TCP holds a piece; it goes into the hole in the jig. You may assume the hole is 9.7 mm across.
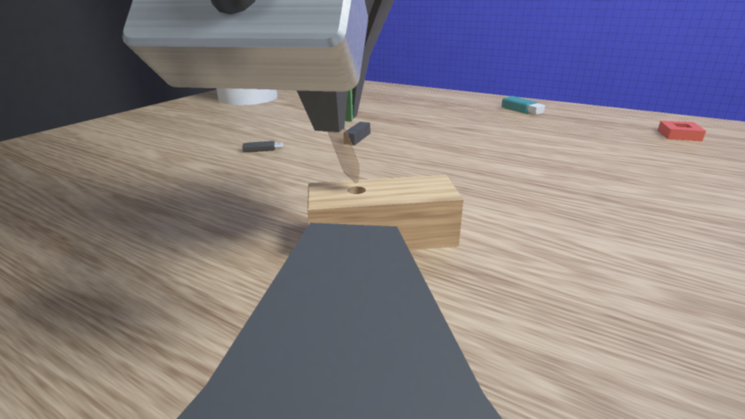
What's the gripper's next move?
Tilt the piece's top 19° right and 7° toward the camera, pivoting on its tip. Move the piece 0.7 mm toward the camera. Then guide it straight in.

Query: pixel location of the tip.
(356, 182)

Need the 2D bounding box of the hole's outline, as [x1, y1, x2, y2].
[347, 186, 366, 194]

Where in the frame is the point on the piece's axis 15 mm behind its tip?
(346, 156)

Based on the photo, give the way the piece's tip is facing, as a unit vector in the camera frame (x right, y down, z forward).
[0.34, 0.88, 0.34]

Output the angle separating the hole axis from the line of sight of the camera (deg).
65°

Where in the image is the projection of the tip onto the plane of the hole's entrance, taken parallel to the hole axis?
(357, 189)

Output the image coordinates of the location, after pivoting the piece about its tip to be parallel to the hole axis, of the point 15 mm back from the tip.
(356, 155)

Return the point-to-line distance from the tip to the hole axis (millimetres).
0.8 mm
